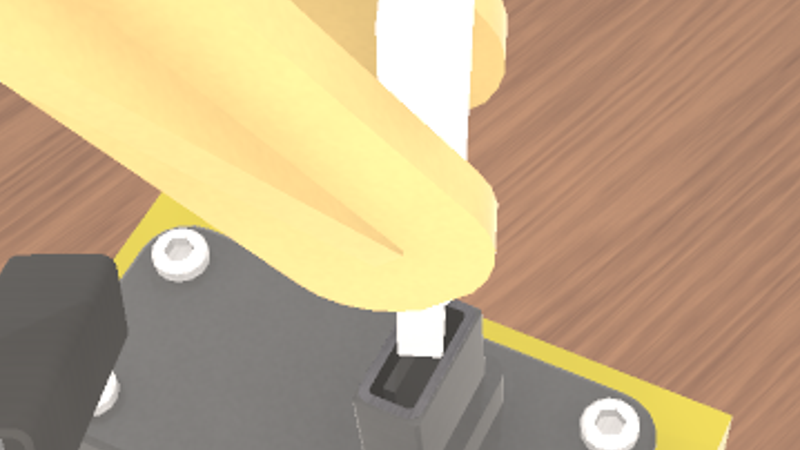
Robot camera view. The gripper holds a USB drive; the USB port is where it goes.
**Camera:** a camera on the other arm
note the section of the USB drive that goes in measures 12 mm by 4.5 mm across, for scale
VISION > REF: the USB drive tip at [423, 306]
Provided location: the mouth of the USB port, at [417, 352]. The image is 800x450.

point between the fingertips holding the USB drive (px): [455, 182]
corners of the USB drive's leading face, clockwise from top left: [405, 256], [449, 258], [442, 358], [397, 356]
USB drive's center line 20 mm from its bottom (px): [425, 189]
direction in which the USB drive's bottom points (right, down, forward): [-0.08, 0.52, 0.85]
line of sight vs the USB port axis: 30°
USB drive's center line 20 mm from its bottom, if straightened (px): [410, 189]
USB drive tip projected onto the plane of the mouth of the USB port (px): [425, 320]
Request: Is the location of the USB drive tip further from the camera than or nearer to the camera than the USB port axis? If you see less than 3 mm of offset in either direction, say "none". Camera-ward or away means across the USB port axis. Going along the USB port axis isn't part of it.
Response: further
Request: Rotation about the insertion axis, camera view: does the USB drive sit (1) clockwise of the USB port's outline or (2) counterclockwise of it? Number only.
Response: 2
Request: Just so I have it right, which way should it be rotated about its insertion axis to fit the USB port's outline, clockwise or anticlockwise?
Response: Clockwise
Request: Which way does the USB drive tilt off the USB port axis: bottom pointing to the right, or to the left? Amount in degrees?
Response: 4° left
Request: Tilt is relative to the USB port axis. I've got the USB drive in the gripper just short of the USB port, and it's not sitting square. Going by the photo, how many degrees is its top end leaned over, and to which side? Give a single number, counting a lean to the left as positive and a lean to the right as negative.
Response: -4°
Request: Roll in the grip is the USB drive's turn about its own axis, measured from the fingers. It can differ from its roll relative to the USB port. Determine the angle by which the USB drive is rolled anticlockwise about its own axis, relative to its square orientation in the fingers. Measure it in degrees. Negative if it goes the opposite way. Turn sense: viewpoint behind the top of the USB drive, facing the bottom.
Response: 0
